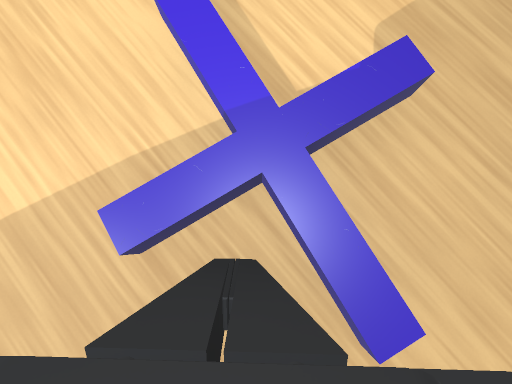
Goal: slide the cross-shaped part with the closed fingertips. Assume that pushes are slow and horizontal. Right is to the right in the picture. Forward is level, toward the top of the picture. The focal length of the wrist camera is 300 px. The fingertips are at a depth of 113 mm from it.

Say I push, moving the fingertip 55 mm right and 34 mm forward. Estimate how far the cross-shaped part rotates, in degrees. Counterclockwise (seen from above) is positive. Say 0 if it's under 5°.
33

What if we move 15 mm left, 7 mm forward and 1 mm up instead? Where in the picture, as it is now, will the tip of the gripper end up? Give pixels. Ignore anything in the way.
(196, 252)
